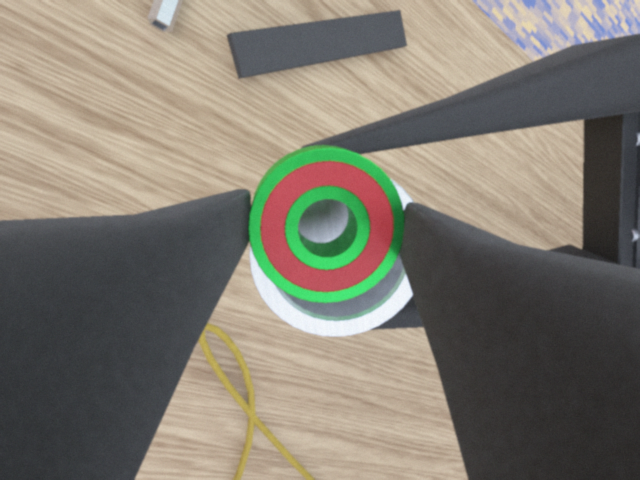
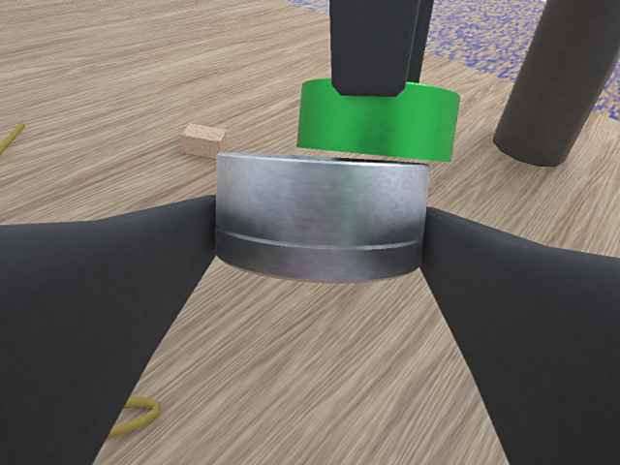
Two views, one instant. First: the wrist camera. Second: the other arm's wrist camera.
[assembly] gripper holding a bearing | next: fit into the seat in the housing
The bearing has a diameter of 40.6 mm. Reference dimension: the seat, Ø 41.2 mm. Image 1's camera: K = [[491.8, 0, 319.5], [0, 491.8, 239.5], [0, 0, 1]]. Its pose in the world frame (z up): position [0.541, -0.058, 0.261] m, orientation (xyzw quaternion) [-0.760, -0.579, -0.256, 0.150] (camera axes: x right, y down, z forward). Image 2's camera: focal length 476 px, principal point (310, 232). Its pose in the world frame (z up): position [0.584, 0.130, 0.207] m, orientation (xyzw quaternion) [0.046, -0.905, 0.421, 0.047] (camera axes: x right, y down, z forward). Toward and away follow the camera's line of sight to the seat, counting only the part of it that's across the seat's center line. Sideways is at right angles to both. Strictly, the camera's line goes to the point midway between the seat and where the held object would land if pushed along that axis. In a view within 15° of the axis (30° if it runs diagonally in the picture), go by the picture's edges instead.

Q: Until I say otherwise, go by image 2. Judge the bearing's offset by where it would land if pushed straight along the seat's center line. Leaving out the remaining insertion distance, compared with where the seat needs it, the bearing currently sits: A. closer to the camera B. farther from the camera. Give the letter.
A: B

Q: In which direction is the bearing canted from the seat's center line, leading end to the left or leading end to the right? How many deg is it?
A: left, 2°

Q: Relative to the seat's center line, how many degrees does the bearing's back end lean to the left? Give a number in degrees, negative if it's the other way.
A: -2
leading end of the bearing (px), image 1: (321, 216)
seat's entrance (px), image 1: (339, 255)
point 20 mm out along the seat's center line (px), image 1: (350, 278)
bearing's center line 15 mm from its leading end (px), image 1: (327, 227)
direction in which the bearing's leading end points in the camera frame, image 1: [-0.10, -0.23, 0.97]
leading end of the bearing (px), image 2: (372, 154)
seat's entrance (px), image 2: (323, 158)
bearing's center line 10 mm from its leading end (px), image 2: (376, 116)
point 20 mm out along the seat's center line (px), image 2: (327, 77)
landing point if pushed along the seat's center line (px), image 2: (371, 160)
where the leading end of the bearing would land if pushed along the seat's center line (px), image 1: (321, 215)
